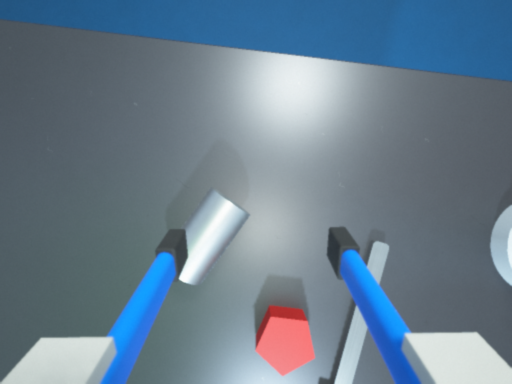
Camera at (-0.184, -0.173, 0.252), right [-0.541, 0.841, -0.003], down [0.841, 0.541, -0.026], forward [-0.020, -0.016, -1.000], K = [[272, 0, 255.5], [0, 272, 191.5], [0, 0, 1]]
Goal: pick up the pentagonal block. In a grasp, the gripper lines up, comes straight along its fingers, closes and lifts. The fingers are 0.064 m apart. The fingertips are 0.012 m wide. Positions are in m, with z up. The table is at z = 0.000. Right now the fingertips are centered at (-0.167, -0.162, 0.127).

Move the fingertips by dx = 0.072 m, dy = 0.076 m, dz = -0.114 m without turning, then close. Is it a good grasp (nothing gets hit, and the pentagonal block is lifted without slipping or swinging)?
Yes
